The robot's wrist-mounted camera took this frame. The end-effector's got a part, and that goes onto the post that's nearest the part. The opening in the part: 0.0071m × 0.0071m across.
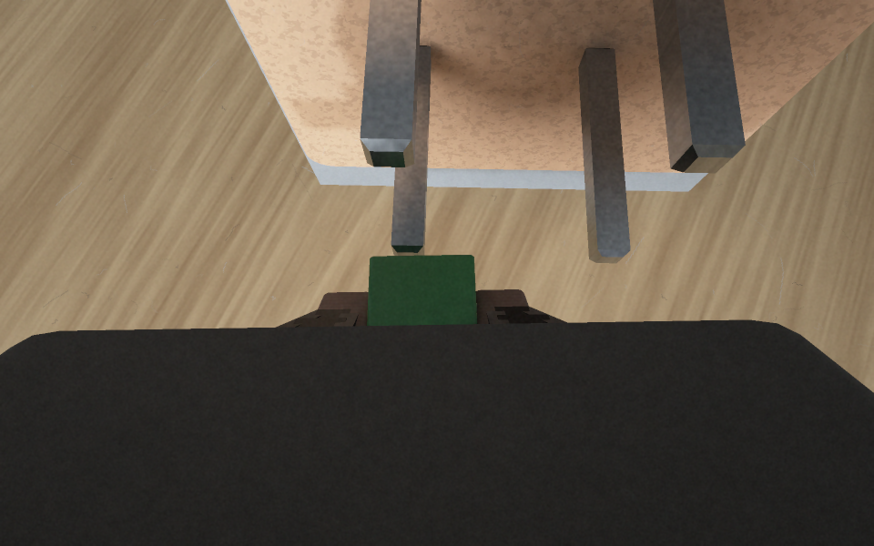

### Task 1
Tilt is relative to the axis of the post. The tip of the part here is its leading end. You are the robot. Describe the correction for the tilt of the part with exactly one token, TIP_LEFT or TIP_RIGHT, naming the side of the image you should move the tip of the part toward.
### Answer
TIP_RIGHT
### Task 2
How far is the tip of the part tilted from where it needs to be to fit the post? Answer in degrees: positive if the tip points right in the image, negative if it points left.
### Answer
-2°
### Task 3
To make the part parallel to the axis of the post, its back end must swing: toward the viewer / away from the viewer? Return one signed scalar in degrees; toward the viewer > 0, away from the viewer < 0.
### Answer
-7
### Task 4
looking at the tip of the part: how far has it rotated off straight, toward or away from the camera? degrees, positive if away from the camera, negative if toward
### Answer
+7°
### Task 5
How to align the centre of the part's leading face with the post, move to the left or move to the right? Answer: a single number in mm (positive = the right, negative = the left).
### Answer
-3.1
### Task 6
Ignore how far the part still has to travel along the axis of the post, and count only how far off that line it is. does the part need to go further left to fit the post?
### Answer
yes
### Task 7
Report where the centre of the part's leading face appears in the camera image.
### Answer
(423, 275)
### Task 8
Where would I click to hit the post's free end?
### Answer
(408, 255)
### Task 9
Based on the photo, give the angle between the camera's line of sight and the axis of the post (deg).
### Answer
72 degrees
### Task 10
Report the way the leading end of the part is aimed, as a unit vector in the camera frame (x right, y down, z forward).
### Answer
[-0.01, -0.92, 0.39]
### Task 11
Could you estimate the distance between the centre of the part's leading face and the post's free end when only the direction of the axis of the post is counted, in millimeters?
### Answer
3.7 mm
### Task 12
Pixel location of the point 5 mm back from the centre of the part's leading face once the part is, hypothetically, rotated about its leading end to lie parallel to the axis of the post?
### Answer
(422, 300)
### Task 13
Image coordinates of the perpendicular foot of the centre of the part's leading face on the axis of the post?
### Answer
(407, 274)
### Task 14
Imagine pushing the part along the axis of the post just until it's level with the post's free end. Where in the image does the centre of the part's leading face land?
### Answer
(424, 256)
